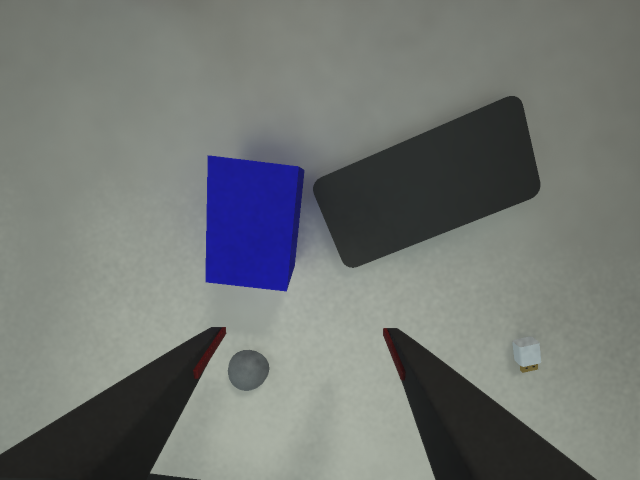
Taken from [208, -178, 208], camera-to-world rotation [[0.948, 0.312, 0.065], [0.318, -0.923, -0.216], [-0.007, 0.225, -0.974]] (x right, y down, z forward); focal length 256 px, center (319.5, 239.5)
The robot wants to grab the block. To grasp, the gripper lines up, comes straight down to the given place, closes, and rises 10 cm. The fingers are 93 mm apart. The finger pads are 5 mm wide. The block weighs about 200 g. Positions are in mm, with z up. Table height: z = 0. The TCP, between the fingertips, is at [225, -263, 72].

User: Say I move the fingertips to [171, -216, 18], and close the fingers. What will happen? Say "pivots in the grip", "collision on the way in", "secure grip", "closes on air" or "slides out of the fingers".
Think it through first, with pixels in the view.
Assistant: Open fingertips: [196, 214] and [321, 214]
Their height above the table: 18 mm
Way in: clear.
The fingers overlap it by 34 mm from their tips.
Width at the pads: 53 mm
Once gripped, the pads press on it about 5° from head-on.
Weight: about 200 g
Center of mass: [259, 221], 4 mm horizontally from the middle of where it's gripped
The pads can hold that.
Answer: secure grip

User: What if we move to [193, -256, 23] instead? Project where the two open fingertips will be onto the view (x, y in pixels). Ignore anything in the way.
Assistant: [211, 273] and [332, 273]

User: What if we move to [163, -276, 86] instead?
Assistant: [97, 330] and [270, 332]
